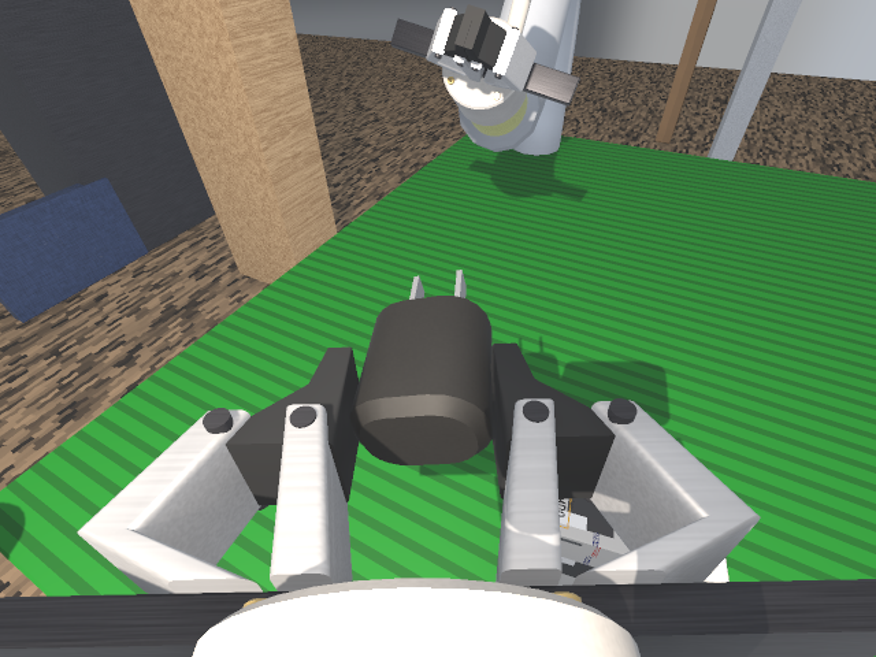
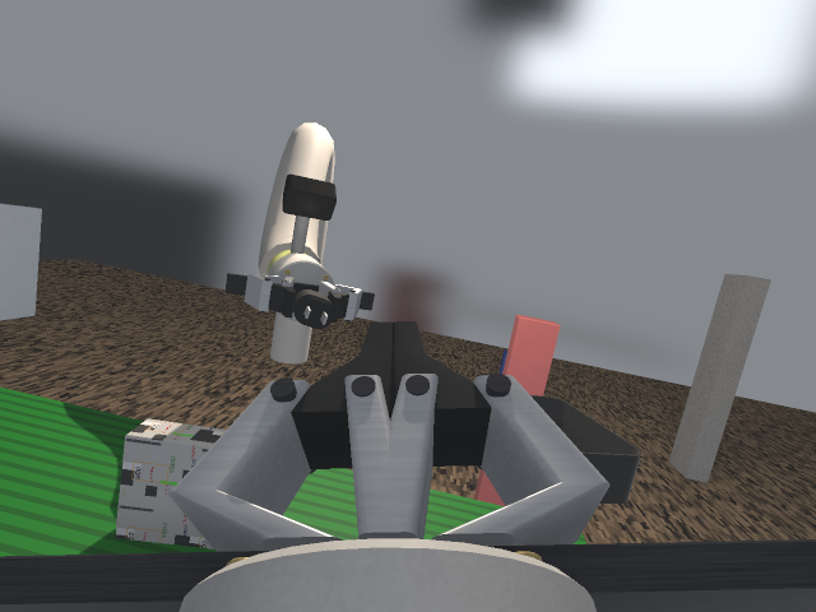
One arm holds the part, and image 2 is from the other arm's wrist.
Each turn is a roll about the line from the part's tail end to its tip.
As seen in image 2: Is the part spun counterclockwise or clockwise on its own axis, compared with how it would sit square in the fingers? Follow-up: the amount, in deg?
12.6° clockwise

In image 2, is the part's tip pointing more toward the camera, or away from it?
Toward

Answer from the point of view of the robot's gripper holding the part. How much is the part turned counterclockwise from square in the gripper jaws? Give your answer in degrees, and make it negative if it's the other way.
12.6

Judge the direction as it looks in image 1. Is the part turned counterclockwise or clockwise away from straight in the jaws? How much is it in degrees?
12.6° counterclockwise

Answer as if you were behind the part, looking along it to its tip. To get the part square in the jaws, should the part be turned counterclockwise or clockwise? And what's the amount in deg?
12.6° clockwise
